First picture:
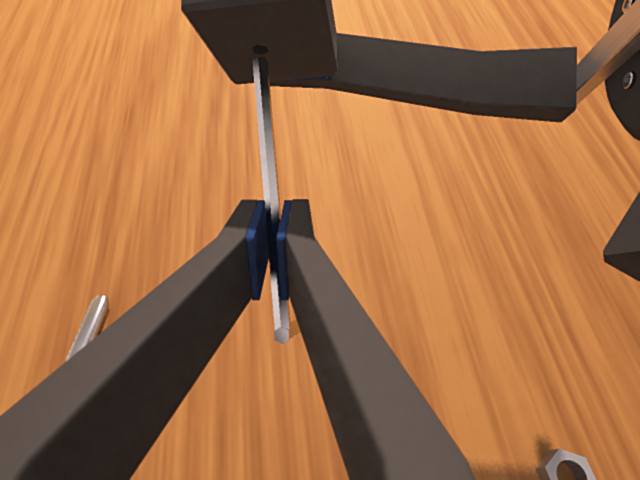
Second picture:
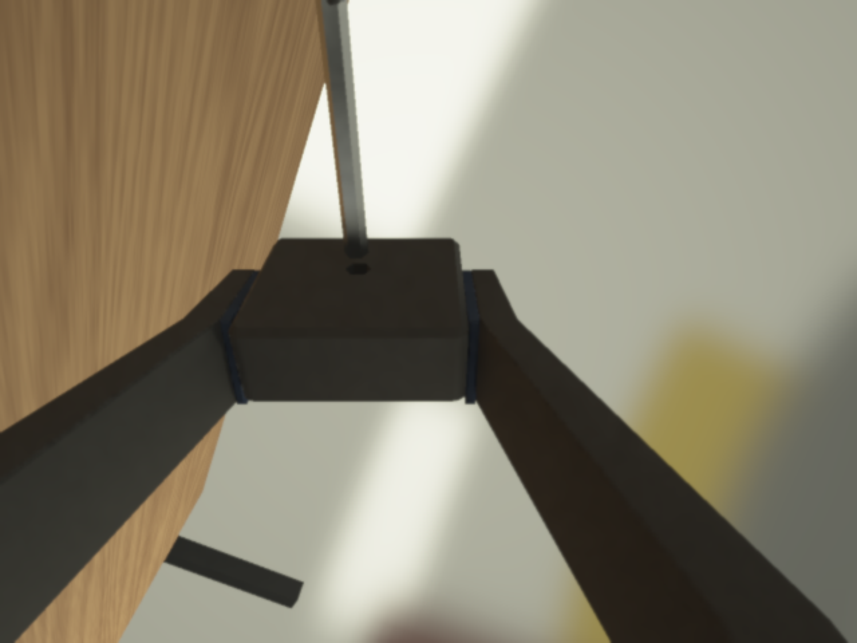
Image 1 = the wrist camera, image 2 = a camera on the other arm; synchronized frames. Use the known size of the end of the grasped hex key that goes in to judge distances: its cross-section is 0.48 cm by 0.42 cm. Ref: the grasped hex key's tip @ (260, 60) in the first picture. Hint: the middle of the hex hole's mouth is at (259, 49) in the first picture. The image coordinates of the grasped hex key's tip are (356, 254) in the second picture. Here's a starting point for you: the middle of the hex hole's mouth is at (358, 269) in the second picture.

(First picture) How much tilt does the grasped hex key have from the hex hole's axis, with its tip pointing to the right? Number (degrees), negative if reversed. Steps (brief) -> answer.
Tip at (260, 60)
50 mm back along its center line: (273, 220)
If it were straight, that would be at (261, 221)
The difference has a component of 12.4 px to the right
At about 3.44 px/mm, that's 12.4 / 3.44 = 3.6 mm
Its tail end leans asin(3.6 / 50) = 4° that way, so its tip points to the left
Answer: -4
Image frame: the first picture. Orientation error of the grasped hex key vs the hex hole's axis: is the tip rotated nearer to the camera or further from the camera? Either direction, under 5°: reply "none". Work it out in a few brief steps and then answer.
If it were straight, the grasped hex key would be seen about 60° from end-on
It's seen about 59° from end-on
Its tail end leans 60 - 59 = 1° nearer to the camera, so its tip points further from the camera
Answer: none
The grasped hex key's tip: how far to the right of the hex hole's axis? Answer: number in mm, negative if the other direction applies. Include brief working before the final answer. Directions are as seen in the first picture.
Tip at (260, 60), hex hole at (259, 49)
Gap along the axis ≈ 3.4 mm
Pushed straight in, it lands at (260, 50)
Its miss has a component of 0.1 px to the right
Scale that way ≈ 3.28 px/mm
Offset = 0.1 / 3.28 = 0.0 mm
Answer: 0.0
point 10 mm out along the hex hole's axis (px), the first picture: (260, 80)
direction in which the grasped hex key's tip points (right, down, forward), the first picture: [-0.10, -0.99, 0.12]
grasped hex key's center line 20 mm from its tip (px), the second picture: (347, 157)
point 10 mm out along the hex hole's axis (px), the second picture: (354, 223)
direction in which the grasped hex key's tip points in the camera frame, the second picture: [0.00, 0.78, 0.62]
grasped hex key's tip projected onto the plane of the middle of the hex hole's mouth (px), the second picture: (358, 269)
